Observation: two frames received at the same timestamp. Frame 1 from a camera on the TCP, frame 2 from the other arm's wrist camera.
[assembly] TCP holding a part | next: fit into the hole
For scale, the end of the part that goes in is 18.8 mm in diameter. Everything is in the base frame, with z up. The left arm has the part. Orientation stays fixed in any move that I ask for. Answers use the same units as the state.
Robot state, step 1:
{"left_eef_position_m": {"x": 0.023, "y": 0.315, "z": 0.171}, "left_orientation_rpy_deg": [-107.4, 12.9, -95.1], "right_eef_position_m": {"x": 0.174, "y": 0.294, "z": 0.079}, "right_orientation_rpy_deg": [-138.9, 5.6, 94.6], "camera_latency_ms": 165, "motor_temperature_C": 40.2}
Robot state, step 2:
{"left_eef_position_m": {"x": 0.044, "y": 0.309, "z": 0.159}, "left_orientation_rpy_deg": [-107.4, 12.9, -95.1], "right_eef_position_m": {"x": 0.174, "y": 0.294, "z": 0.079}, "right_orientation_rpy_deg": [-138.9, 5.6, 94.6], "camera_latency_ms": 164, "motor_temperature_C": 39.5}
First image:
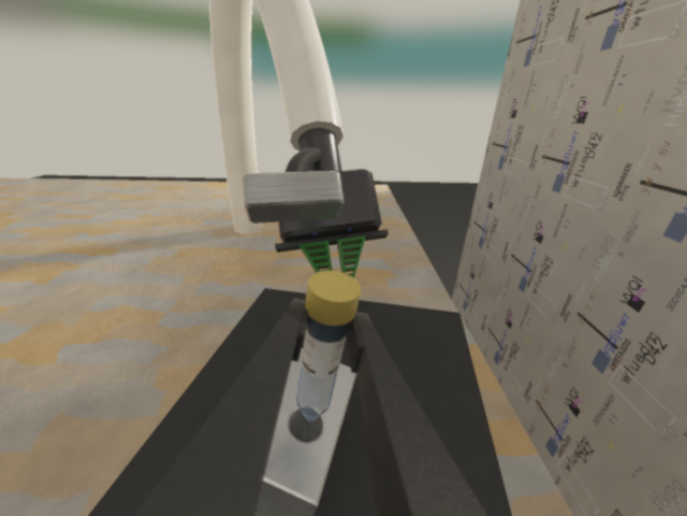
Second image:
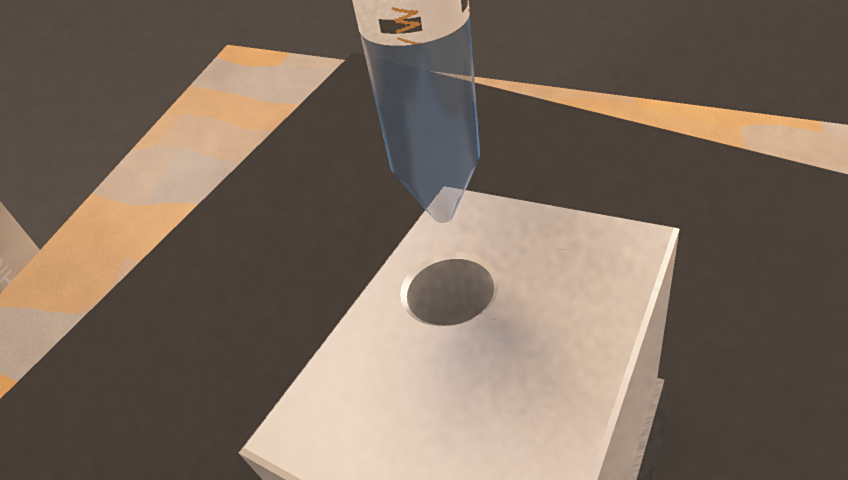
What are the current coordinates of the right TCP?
{"x": 0.174, "y": 0.294, "z": 0.079}
